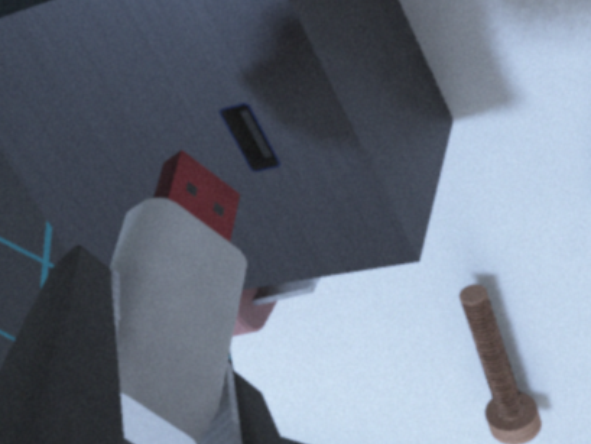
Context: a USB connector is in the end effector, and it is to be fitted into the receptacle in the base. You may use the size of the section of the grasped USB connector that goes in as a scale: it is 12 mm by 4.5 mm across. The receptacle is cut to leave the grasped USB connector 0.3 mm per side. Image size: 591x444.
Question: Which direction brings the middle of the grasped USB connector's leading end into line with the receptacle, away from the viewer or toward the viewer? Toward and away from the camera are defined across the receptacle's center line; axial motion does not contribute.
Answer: Away
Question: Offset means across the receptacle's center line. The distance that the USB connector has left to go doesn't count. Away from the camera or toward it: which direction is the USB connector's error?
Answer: Toward the camera.
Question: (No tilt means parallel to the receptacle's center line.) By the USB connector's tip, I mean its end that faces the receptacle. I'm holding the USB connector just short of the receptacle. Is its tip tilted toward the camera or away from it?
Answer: Toward the camera.
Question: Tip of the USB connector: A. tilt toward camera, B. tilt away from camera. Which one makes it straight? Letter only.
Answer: B
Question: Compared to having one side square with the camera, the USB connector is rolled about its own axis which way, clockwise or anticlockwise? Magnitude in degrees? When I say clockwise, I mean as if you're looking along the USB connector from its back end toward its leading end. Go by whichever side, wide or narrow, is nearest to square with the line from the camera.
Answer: Clockwise, 31.7°
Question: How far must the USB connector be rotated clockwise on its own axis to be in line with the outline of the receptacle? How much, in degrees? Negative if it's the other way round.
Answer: 19.0
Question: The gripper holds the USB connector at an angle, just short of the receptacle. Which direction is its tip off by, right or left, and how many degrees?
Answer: Left, 9.2 degrees
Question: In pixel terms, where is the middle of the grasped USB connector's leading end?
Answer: (202, 177)
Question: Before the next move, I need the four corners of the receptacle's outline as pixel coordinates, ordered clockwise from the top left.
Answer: (219, 110), (246, 103), (280, 165), (253, 171)
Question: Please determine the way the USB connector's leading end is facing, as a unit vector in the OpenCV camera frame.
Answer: [0.21, -0.66, 0.72]
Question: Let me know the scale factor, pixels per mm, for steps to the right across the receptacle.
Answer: 6.1
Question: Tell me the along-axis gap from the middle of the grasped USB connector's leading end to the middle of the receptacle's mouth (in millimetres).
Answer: 18 mm
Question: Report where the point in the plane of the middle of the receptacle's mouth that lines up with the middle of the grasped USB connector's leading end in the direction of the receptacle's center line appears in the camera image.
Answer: (236, 109)
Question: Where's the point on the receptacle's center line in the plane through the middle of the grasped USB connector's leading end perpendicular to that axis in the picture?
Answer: (217, 207)
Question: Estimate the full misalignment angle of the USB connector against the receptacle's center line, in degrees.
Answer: 10.1°
